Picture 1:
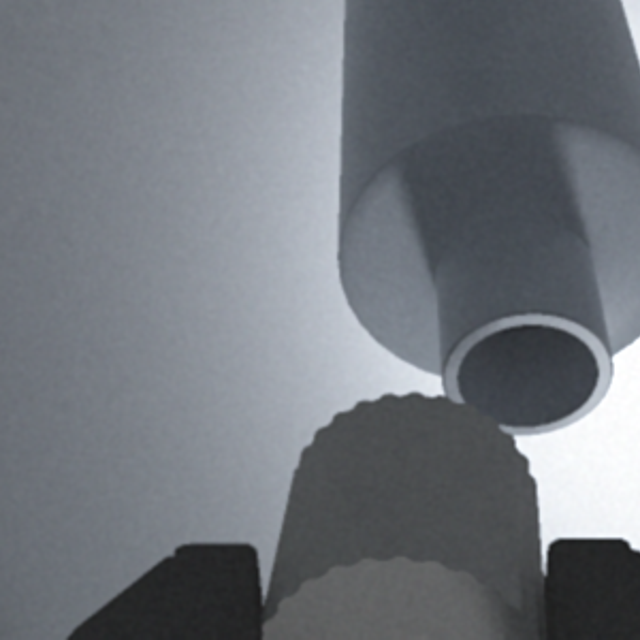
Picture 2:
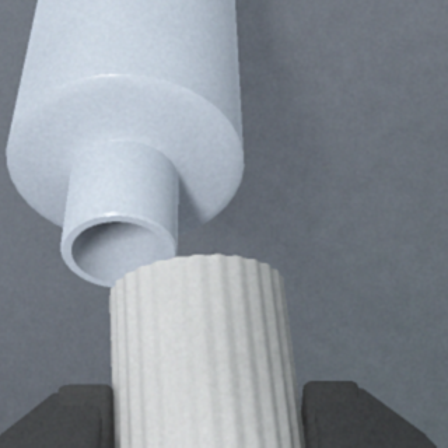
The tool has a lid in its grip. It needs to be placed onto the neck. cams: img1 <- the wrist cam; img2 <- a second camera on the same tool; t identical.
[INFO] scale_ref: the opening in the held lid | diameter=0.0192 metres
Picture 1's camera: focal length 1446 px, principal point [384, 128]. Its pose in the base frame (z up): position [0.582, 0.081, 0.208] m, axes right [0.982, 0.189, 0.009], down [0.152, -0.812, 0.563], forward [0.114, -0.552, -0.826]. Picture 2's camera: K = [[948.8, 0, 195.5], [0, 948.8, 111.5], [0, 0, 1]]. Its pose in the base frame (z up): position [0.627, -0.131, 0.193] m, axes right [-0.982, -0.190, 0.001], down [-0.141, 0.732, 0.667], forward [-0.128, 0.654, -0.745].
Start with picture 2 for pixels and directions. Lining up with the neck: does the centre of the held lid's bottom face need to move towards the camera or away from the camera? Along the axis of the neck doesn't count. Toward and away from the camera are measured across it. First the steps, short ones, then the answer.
Picture 2: leading end at [197, 290], neck at [119, 253]
Picture 1: leading end at [414, 501], neck at [527, 377]
Let g be the gap along the axis, d the offset away from picture 2's camera, and s the offset to the right in picture 2
s ≈ 11.5 mm
In picture 2 it looks 4.5 mm out along the axis: 0.77 g + 0.64 d - 0.03 s = 4.5
In picture 1 it looks 10.6 mm out along the axis: 0.7 g - 0.7 d - 0.14 s = 10.6
Solving: g = 11.4 mm, d = -6.1 mm
Answer: away
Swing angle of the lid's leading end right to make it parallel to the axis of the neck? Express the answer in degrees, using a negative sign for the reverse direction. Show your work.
Leading end at [197, 290]
20 mm back along its center line: [208, 438]
If it were straight, that would be at [197, 421]
The difference has a component of 13.7 px right
At about 7.96 px/mm, that's 13.7 / 7.96 = 1.7 mm
Its rear end leans asin(1.7 / 20) = 5° that way, so its leading end points left
Answer: 5
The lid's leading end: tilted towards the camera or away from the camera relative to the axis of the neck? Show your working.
If it were straight, the lid would be seen about 52° from end-on
It's seen about 68° from end-on
Its rear end leans 68 - 52 = 16° away from the camera, so its leading end points towards the camera
Answer: towards
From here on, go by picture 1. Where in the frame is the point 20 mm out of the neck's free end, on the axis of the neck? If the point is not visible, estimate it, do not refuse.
[548, 533]
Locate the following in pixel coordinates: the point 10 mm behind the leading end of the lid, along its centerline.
[409, 563]
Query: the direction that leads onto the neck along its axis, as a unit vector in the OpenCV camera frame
[-0.01, -0.56, 0.83]
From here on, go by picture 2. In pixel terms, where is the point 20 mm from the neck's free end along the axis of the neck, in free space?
[110, 367]
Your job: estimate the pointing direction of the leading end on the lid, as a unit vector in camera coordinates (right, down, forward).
[-0.07, -0.84, 0.54]
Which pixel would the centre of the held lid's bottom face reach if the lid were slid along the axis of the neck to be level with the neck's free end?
[196, 228]
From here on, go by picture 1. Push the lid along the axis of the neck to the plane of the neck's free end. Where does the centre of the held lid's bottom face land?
[411, 416]
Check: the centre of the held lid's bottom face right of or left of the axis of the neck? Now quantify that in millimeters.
12.3 mm left
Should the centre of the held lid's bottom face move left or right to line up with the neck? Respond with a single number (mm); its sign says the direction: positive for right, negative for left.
12.3
